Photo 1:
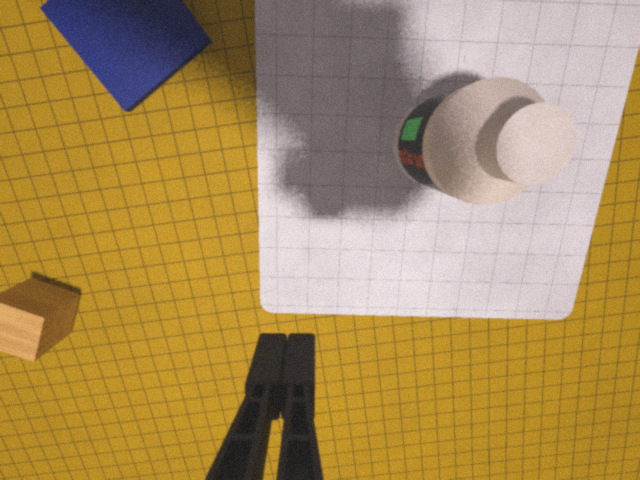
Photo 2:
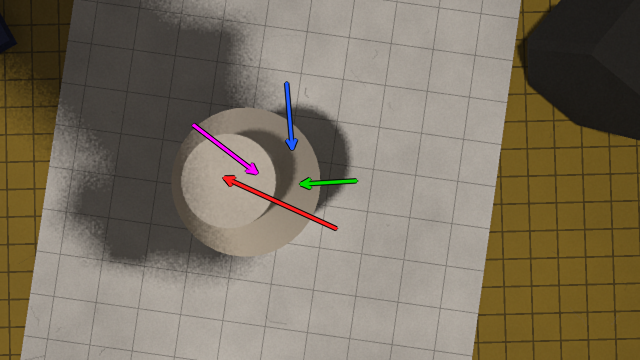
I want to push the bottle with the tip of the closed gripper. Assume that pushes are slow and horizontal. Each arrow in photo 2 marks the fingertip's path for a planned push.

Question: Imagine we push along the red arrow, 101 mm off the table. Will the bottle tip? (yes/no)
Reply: yes
